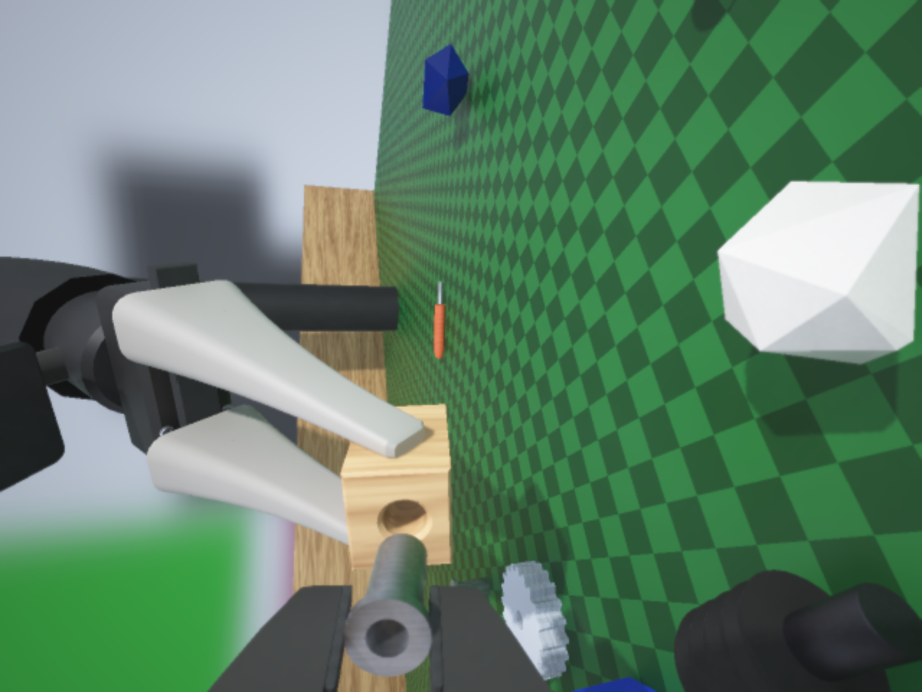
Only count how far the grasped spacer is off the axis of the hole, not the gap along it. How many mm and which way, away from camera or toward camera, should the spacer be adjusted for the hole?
4 mm away from the camera.

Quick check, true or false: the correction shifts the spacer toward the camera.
False

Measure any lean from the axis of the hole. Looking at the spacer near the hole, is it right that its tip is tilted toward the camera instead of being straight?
No

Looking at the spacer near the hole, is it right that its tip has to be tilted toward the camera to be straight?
Yes

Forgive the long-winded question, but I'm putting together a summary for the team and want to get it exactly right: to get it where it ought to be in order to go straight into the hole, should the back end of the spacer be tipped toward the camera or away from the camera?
Away

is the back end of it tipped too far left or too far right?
left

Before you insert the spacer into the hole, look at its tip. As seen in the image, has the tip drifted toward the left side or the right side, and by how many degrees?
The right side, 4 degrees

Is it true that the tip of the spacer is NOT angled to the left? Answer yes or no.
yes
